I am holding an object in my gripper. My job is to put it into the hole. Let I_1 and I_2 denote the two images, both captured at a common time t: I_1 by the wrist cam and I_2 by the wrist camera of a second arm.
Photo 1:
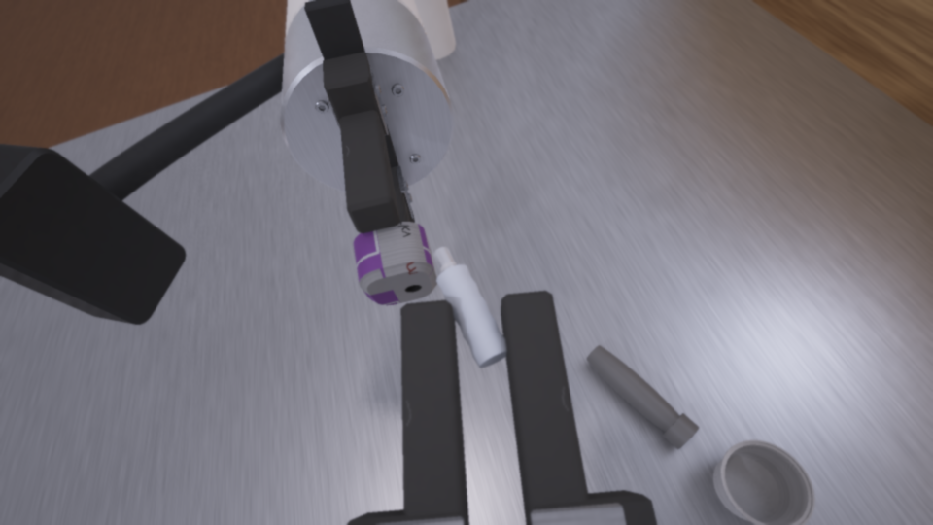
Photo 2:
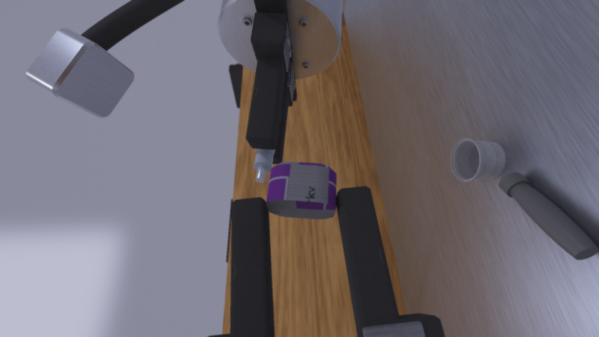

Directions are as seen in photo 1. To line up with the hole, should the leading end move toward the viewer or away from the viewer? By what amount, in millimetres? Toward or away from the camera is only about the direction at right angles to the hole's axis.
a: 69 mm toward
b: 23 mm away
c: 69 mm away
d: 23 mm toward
b

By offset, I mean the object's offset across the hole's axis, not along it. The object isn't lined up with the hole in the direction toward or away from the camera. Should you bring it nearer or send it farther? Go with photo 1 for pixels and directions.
Farther

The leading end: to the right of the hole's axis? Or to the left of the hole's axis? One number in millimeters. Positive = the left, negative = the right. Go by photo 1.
-10

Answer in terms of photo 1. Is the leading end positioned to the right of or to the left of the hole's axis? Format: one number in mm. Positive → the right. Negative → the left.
10

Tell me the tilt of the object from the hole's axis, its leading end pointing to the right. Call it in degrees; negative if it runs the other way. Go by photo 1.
-11

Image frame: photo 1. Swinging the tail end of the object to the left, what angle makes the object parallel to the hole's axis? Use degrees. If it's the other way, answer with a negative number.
11

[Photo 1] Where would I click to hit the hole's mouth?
(413, 288)

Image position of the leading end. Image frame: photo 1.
(440, 251)

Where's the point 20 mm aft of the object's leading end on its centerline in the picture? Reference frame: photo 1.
(472, 315)

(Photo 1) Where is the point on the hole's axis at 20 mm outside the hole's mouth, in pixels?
(425, 349)

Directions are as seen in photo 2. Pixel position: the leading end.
(260, 180)

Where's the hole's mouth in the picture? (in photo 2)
(307, 176)

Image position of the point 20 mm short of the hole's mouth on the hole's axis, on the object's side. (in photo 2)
(310, 136)

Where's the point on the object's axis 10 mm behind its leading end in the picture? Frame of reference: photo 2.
(263, 163)

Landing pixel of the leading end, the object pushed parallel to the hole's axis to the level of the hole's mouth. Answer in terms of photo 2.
(259, 183)

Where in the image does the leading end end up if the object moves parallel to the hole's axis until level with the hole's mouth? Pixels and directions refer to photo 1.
(439, 247)
